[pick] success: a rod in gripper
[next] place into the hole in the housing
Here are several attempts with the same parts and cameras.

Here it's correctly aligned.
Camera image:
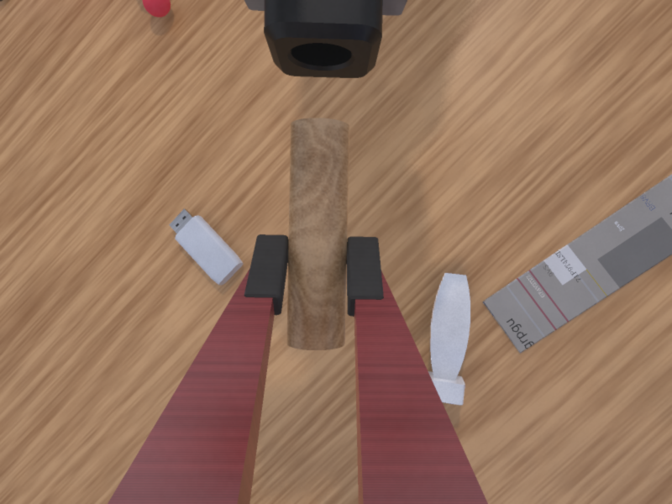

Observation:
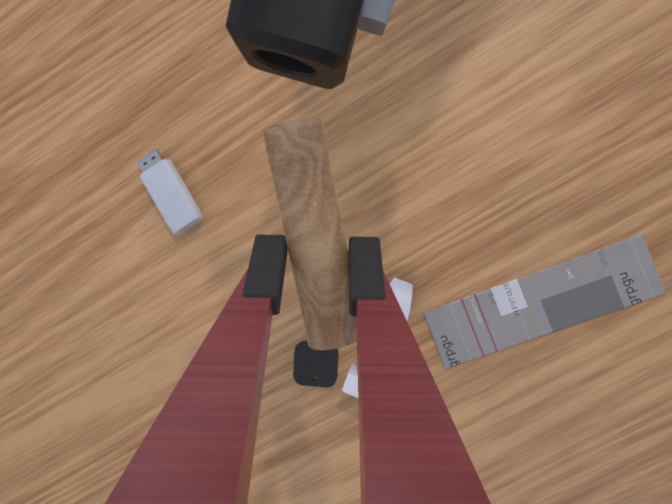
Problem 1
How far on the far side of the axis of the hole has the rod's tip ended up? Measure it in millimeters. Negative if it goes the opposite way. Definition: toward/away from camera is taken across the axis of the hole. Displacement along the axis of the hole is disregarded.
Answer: -1.0
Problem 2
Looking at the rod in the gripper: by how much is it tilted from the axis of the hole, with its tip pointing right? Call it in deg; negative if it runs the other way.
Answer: -26
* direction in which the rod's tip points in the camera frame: [-0.19, -0.97, -0.14]
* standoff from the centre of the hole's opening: 13.8 mm

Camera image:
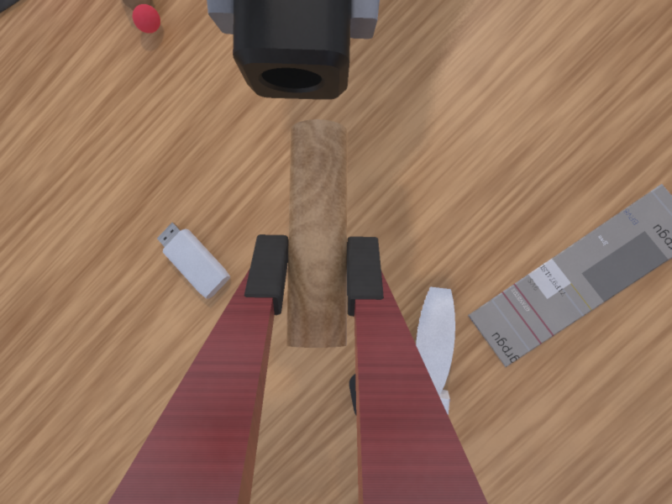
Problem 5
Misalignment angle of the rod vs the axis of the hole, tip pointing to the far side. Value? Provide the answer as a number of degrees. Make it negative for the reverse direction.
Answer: 8
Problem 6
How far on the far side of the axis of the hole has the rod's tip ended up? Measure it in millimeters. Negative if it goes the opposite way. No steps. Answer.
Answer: 2.7
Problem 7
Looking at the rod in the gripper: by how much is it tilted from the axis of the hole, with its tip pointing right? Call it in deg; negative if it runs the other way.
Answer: 0
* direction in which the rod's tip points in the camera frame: [0.00, -0.99, 0.12]
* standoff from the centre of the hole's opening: 12.1 mm

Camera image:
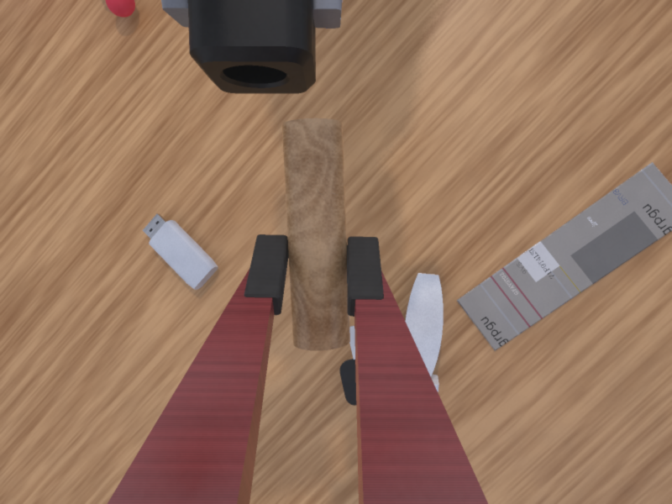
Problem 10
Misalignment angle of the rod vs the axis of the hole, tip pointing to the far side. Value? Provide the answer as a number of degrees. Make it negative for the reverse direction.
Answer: -2
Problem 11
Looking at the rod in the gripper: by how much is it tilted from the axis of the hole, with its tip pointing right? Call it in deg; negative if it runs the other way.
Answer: -2
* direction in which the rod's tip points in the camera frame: [-0.04, -0.99, -0.11]
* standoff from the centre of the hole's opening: 11.6 mm
